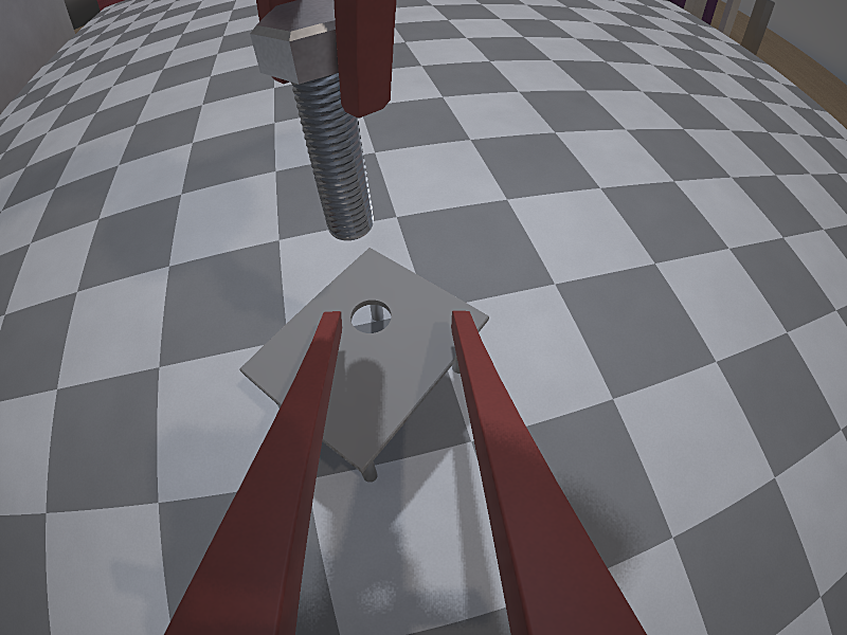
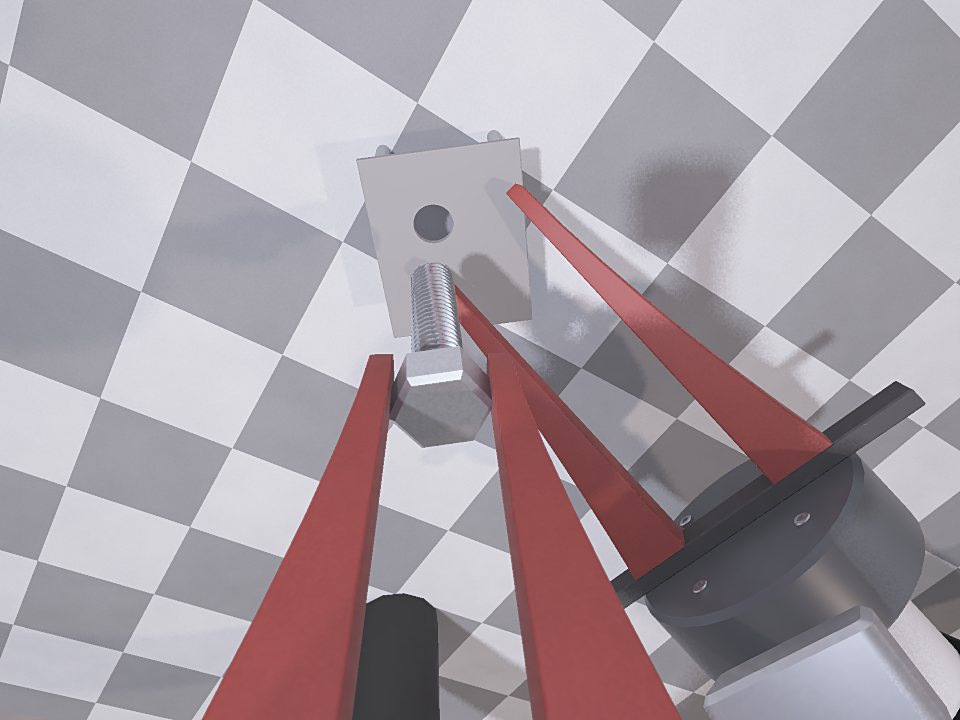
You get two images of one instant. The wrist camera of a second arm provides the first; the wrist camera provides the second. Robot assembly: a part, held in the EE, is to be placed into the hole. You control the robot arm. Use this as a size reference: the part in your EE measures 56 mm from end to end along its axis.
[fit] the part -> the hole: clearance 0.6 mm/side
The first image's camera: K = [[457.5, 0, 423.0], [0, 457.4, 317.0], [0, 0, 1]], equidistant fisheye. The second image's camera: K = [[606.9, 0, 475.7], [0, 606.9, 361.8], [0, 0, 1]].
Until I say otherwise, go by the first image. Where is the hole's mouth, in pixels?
(370, 316)
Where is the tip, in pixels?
(350, 224)
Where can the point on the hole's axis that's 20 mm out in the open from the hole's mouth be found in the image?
(365, 275)
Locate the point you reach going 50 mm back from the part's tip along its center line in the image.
(314, 40)
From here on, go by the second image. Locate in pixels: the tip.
(432, 280)
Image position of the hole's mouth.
(433, 224)
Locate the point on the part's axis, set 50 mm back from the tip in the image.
(440, 395)
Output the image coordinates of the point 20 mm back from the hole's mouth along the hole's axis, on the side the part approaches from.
(434, 246)
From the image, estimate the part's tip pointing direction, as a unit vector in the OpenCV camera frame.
[-0.09, -0.58, 0.81]
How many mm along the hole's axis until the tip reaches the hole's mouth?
40.8 mm
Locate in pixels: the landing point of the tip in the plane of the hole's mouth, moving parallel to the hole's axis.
(430, 229)
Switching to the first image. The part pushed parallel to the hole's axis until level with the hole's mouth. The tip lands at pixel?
(365, 317)
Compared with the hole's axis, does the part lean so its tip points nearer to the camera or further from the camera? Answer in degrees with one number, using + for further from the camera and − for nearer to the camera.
3
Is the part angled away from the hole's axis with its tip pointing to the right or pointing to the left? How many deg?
right, 3°
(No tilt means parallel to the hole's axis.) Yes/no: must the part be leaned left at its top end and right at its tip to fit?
no
